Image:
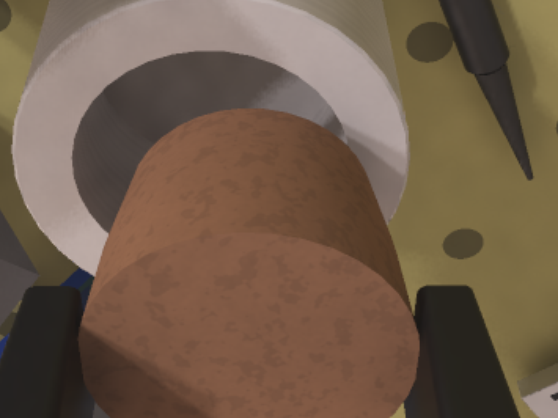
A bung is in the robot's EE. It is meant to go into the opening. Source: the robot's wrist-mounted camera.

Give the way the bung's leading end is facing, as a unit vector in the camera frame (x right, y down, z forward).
[0.01, -0.62, 0.78]
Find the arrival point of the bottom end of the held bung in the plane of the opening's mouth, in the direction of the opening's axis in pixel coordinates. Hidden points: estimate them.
[250, 189]
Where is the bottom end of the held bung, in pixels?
[250, 208]
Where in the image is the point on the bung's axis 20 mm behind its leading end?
[248, 337]
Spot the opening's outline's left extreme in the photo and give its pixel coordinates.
[72, 167]
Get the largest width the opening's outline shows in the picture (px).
277 px
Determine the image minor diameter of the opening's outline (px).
219 px
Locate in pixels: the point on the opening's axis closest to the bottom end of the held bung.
[210, 189]
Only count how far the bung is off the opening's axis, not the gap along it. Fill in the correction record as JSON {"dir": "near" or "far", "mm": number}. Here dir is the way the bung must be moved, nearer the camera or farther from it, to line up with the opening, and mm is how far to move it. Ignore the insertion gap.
{"dir": "near", "mm": 3}
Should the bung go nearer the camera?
Yes
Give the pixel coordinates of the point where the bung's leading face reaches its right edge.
[371, 211]
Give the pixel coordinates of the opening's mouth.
[211, 170]
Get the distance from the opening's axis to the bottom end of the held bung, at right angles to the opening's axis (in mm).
5 mm
